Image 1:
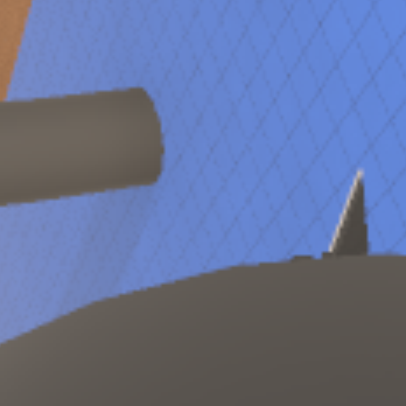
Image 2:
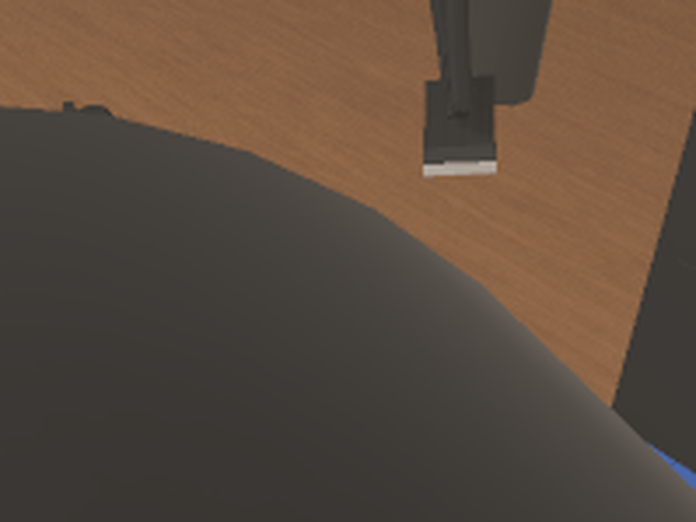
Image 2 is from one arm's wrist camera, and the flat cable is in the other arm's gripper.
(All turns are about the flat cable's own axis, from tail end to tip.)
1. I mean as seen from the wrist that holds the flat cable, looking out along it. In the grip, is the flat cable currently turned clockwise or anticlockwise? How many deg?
clockwise, 19 degrees
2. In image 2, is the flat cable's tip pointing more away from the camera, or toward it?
toward
